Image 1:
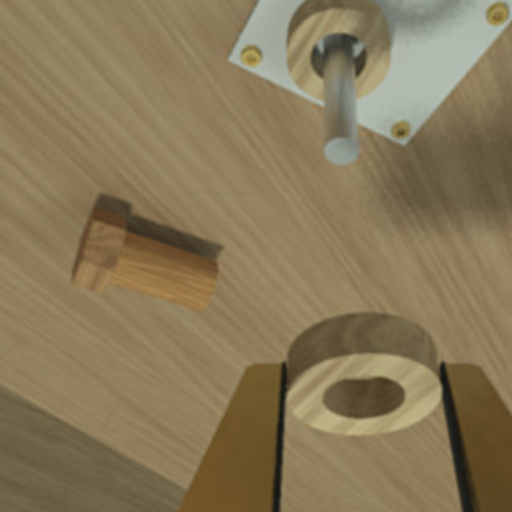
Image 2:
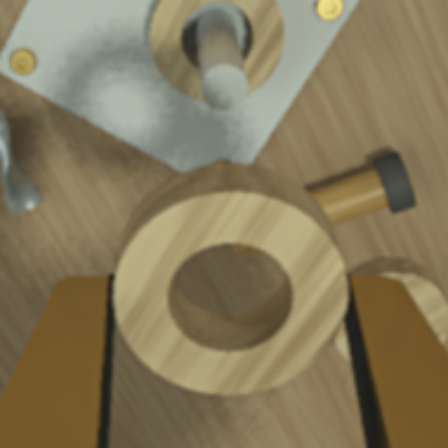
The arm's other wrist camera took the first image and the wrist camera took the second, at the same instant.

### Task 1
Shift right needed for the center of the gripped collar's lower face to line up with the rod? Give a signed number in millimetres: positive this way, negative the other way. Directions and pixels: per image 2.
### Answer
3

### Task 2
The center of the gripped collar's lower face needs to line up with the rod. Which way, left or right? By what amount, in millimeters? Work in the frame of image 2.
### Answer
Right, 3 mm

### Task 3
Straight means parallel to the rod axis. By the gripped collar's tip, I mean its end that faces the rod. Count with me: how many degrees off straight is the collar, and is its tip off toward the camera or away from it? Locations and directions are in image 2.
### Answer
1.9 degrees, toward the camera.

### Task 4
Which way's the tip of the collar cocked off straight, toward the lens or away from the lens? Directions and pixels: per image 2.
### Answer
Toward

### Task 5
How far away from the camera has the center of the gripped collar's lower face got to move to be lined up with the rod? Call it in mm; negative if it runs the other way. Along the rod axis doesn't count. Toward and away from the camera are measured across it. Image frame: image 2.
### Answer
-5

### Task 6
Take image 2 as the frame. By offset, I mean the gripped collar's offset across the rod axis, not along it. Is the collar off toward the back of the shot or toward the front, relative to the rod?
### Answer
Toward the back
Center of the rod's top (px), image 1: (341, 151)
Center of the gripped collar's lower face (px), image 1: (361, 357)
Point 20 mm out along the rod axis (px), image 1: (343, 206)
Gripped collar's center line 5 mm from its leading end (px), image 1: (362, 377)
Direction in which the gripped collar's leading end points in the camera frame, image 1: [-0.02, -0.83, 0.56]
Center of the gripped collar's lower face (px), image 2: (228, 263)
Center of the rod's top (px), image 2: (224, 87)
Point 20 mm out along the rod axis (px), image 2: (229, 120)
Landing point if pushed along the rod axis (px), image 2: (212, 112)
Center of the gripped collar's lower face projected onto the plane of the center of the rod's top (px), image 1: (351, 135)
